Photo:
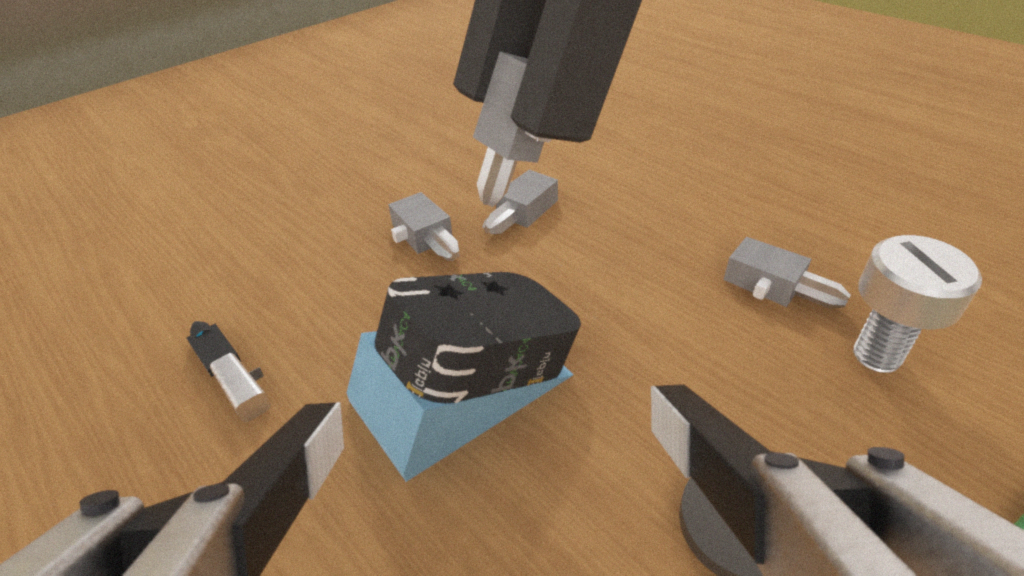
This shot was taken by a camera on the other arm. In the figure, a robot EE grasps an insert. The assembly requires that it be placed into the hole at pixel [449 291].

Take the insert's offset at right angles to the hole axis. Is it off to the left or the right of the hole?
right
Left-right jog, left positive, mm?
3 mm
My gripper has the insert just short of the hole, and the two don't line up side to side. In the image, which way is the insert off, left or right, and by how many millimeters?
Right, 3 mm
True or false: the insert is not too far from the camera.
False
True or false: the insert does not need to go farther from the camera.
True
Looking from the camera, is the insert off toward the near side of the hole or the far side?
Far side
